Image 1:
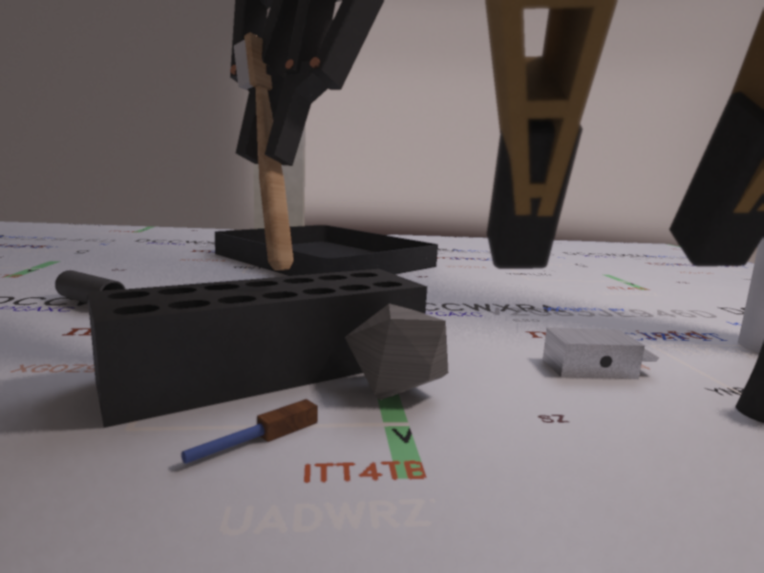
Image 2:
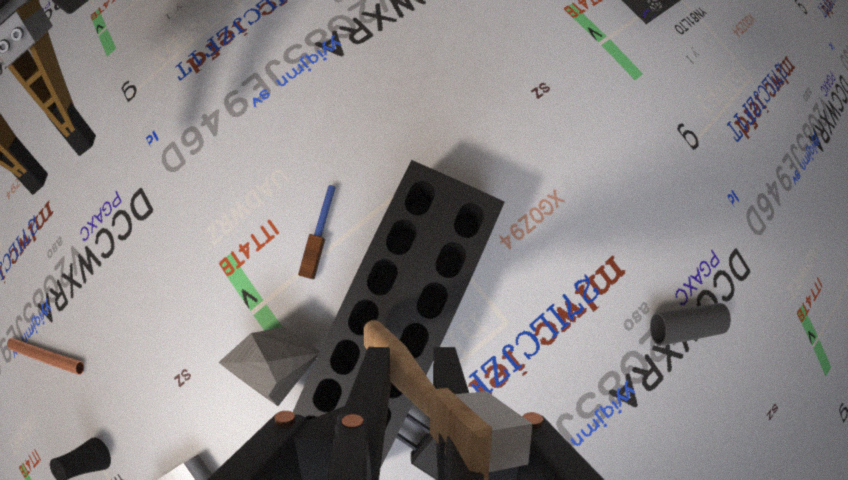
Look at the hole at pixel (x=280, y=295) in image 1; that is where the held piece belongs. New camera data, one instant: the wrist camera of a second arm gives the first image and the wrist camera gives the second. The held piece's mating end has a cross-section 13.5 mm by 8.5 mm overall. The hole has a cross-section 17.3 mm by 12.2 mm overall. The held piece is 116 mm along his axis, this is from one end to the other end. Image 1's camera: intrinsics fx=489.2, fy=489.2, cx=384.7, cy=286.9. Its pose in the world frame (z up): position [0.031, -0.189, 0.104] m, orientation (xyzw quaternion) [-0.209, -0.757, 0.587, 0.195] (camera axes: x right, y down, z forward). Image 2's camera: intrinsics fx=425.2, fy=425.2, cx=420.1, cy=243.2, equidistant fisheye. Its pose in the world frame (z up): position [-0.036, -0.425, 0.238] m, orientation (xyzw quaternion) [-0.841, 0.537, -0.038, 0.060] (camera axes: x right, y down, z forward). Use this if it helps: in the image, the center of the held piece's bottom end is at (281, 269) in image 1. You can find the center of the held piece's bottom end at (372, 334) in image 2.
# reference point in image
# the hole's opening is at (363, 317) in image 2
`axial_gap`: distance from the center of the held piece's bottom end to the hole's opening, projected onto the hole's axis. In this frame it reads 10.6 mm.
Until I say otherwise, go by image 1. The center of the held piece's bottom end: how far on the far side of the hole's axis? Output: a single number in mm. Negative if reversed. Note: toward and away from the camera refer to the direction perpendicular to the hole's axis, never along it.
9
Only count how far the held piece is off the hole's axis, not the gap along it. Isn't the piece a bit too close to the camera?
No
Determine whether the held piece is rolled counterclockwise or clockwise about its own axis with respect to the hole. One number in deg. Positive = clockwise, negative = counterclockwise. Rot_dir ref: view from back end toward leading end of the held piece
-25
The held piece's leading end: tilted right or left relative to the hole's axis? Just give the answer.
Right
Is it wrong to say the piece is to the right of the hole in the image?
No
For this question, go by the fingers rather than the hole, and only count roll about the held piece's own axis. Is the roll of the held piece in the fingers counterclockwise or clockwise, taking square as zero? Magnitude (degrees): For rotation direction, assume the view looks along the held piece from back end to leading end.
Clockwise, 1°
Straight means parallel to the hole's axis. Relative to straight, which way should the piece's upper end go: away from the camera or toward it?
Its upper end should go toward the camera.
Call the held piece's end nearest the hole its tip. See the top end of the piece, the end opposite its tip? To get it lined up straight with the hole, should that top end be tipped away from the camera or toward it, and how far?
Toward the camera, 17 degrees.
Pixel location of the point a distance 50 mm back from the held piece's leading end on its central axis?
(270, 168)
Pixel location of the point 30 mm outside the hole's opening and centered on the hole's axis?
(280, 232)
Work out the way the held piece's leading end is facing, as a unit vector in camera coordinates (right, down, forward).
[0.12, 0.99, -0.02]
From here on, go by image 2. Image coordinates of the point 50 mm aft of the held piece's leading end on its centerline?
(398, 364)
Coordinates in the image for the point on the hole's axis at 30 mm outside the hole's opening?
(352, 319)
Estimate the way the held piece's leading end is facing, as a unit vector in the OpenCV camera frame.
[-0.28, 0.01, 0.96]
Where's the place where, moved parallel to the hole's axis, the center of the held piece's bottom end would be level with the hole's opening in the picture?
(374, 332)
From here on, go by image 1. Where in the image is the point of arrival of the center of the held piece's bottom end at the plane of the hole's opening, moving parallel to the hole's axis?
(281, 290)
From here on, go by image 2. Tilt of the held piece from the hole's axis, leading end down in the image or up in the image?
Up
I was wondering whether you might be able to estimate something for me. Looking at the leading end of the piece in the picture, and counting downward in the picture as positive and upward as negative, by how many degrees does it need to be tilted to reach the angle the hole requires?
+7°
